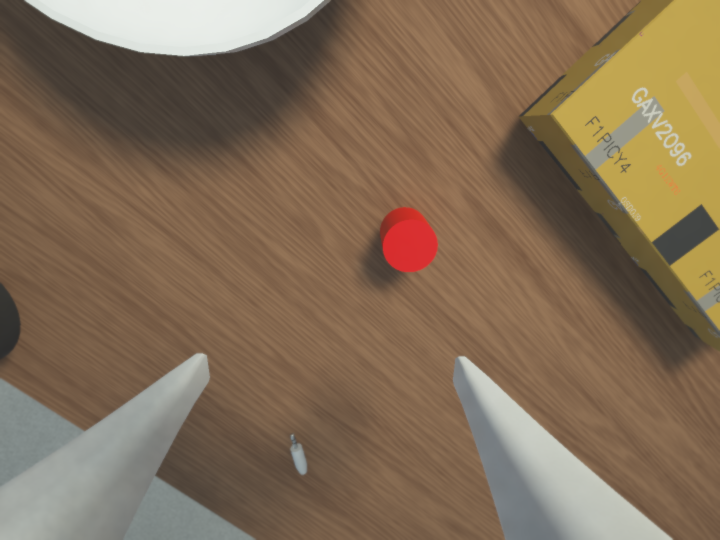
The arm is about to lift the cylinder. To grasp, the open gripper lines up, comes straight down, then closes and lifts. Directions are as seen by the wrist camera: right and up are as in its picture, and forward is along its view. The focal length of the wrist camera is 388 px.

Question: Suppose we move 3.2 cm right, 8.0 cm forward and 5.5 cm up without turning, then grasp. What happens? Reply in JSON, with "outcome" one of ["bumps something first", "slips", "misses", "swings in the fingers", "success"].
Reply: {"outcome": "success"}

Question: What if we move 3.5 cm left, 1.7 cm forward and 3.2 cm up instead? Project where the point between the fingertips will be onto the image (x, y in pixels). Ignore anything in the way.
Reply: (253, 284)

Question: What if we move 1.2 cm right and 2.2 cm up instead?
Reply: (363, 312)

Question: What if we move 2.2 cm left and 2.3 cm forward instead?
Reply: (286, 355)

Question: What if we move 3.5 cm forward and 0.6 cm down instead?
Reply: (336, 361)
